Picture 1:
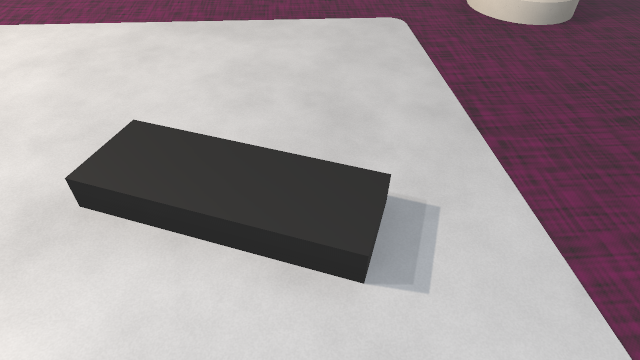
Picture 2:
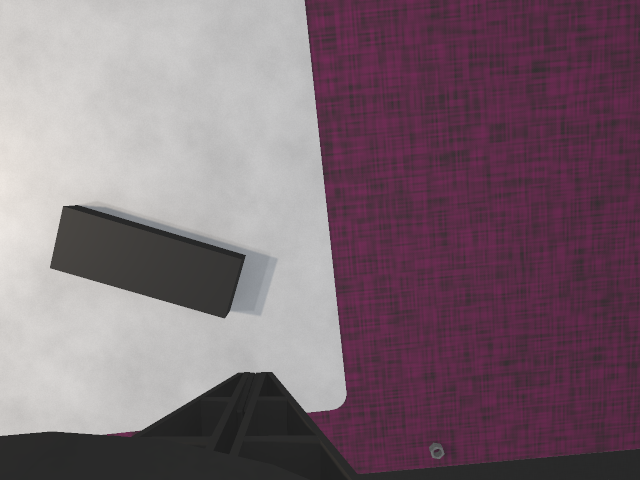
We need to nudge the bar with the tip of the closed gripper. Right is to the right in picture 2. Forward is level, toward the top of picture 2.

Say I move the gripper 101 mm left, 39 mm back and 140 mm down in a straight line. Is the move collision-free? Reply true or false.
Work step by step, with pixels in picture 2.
Path of the gripper's tip: (255, 390) to (136, 334)
Height above the table: 173 mm to 33 mm
Nothing is in the way.
Answer: true
